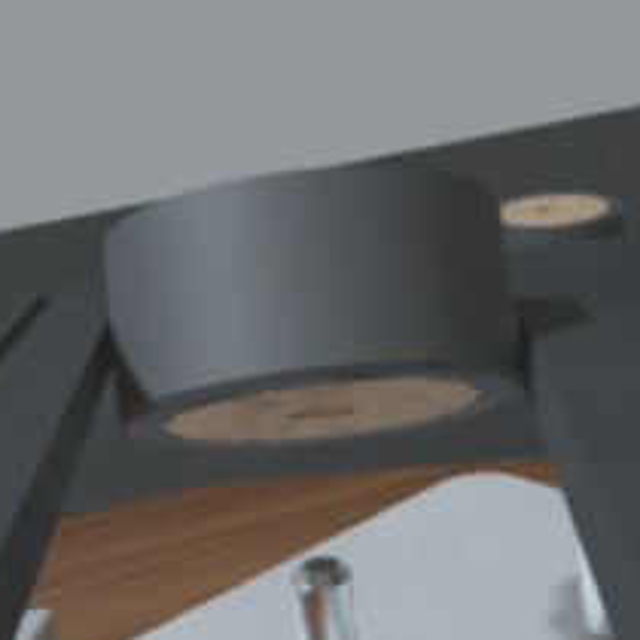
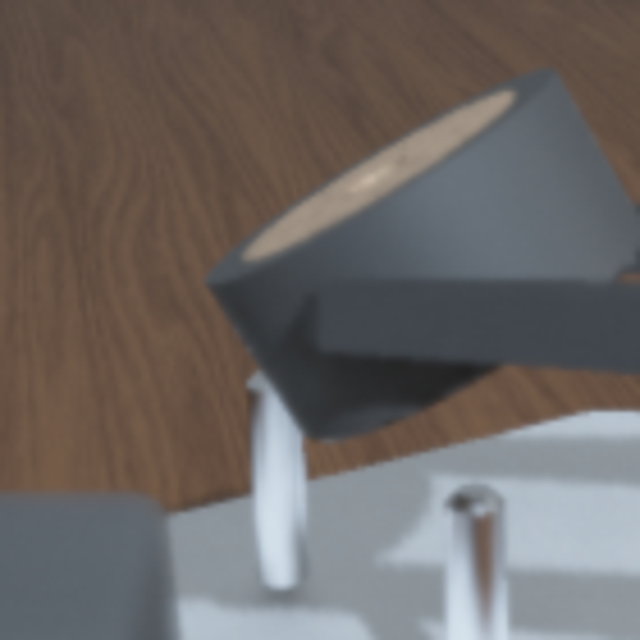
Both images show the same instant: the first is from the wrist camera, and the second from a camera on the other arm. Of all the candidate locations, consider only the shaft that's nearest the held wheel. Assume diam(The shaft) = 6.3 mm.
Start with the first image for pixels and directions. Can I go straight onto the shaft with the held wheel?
Not yet. Tilt the held wheel's back end 30° closer to the camera, pivoting on its bottom. Move the held wheel 2.2 mm left. Then slide it straight on.
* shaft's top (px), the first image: [320, 563]
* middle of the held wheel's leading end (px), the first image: [323, 413]
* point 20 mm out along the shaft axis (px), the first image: [296, 380]
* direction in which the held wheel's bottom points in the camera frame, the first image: [0.11, 0.96, -0.27]
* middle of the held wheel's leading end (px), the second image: [475, 334]
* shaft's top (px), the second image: [474, 490]
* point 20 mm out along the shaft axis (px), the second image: [472, 305]
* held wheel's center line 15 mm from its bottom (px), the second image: [398, 208]
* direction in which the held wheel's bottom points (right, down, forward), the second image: [0.51, 0.83, 0.25]
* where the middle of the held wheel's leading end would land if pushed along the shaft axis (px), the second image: [477, 482]
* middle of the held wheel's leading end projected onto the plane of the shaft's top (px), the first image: [341, 561]

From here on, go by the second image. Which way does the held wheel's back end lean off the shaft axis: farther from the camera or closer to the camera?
farther

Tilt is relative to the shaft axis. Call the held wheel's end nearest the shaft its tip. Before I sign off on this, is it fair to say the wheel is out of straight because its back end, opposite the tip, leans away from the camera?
Yes
